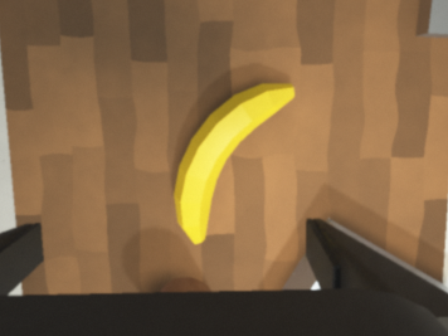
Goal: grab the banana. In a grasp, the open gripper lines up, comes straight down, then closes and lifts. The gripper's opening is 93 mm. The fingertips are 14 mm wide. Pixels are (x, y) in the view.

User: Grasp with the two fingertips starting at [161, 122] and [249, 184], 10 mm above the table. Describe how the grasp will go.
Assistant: It's held firmly, and lifts cleanly.
